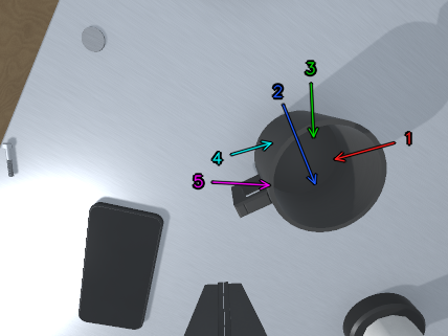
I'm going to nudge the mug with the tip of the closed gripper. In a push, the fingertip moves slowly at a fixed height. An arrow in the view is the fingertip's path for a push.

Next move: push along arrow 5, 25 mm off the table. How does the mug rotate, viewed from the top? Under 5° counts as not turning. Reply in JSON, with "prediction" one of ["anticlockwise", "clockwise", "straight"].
{"prediction": "anticlockwise"}
